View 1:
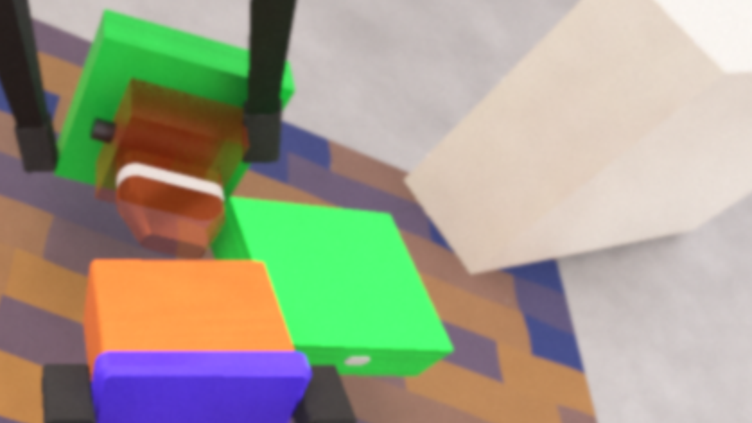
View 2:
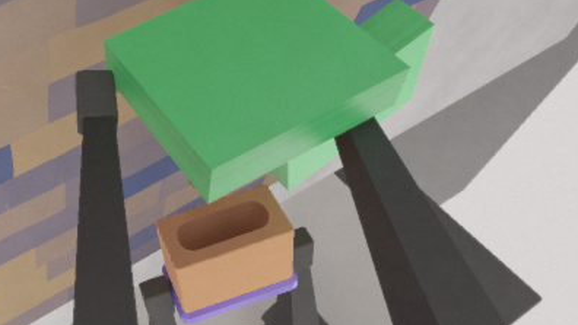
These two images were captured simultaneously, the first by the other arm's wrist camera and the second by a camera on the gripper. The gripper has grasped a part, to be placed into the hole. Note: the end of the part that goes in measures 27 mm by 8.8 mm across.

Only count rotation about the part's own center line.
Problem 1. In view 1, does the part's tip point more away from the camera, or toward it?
Toward
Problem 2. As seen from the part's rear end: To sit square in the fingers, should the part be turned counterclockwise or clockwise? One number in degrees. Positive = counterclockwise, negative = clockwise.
-26
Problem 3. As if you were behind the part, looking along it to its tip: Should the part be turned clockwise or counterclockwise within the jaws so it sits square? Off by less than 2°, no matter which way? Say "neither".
Clockwise
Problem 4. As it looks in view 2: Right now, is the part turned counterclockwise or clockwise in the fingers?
Counterclockwise
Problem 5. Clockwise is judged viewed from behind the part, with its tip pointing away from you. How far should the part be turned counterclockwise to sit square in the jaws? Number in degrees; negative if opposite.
-26
